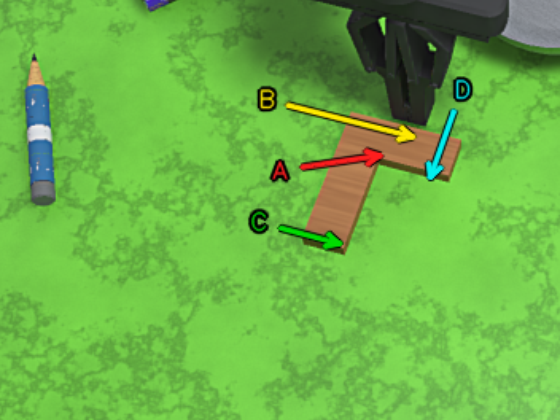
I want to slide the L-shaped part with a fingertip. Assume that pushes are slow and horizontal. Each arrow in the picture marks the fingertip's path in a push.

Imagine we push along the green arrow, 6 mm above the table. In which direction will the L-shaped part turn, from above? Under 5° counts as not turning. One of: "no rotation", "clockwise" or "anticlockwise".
anticlockwise
